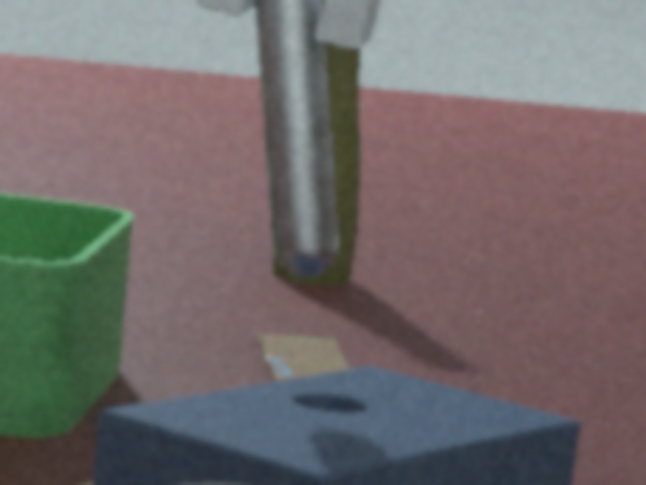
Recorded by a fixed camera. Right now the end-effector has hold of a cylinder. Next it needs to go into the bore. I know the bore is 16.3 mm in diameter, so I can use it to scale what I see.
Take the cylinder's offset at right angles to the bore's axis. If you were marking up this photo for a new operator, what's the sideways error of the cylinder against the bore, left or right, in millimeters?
Left, 8.0 mm

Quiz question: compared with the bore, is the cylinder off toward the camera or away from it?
Away from it

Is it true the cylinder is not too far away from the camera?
No

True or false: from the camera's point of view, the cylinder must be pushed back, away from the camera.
False

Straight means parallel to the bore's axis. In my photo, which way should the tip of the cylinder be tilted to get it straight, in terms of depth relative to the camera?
Away from the camera

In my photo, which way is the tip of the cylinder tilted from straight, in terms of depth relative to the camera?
Toward the camera

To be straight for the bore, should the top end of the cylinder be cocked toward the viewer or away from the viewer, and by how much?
Toward the viewer, 4°

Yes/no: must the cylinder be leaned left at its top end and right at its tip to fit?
no
